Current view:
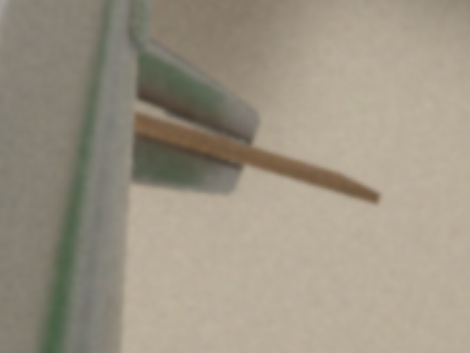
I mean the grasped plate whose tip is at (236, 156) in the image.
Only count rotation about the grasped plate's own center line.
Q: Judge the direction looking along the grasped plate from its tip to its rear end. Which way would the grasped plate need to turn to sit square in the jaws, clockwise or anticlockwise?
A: Clockwise
